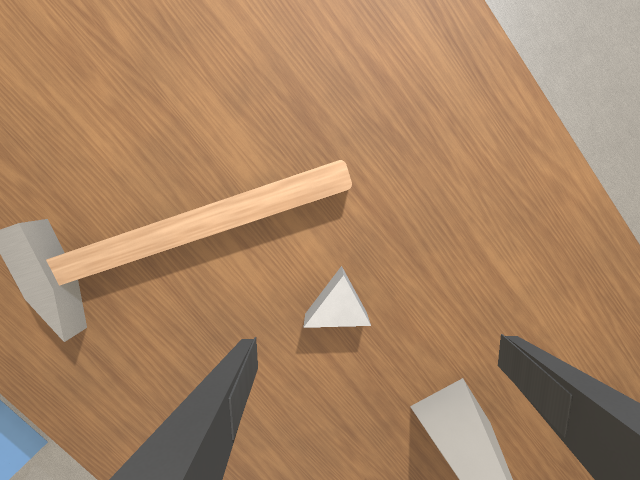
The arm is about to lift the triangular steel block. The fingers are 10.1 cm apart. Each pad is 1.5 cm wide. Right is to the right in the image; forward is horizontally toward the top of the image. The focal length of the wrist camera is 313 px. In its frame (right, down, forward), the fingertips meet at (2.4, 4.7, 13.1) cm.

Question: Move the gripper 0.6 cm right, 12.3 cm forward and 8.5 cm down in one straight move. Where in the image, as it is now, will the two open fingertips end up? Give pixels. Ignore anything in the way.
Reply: (287, 92) and (454, 89)

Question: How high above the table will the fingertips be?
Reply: 4.5 cm

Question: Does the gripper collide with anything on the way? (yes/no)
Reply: no

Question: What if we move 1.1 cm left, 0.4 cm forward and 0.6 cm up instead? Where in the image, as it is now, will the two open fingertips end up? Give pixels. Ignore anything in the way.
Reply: (226, 351) and (480, 348)

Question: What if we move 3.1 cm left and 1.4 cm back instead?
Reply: (186, 382) and (422, 380)

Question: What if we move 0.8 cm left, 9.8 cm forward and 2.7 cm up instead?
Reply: (196, 82) and (564, 75)

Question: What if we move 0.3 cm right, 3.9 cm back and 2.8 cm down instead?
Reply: (276, 390) and (467, 388)

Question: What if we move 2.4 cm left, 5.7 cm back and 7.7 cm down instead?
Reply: (248, 367) and (393, 366)

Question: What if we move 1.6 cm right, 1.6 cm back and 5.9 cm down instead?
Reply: (303, 323) and (468, 321)

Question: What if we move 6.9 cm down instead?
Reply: (279, 293) and (438, 291)
